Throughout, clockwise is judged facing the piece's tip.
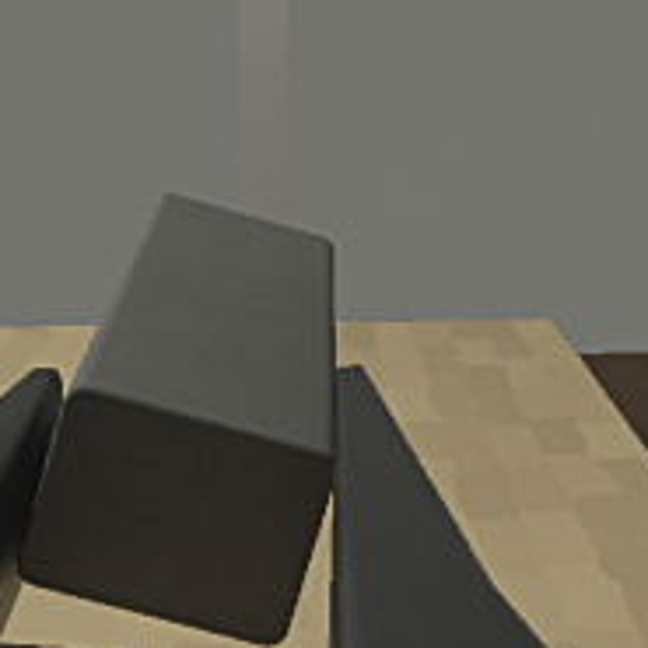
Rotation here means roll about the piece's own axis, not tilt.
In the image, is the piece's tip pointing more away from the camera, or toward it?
away
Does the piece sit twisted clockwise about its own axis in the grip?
no
